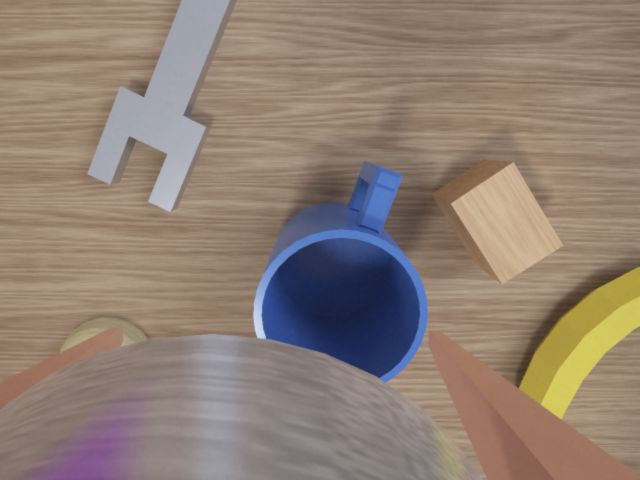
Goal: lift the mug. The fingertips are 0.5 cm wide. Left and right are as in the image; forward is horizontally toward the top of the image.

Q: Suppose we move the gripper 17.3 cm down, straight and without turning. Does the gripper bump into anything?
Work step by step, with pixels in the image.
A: Path of the gripper's tip: (276, 335) to (298, 226)
Height above the table: 16.8 cm to -0.5 cm
After 8.5 cm, a finger hits the mug at (396, 260).
Answer: Yes.

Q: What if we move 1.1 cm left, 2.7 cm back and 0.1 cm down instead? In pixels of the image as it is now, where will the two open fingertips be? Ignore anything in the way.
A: (92, 422) and (383, 424)

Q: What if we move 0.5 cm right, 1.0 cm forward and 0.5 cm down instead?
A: (146, 291) and (445, 295)

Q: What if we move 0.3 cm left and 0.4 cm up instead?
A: (105, 340) and (420, 343)

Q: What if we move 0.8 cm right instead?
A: (150, 334) and (456, 337)
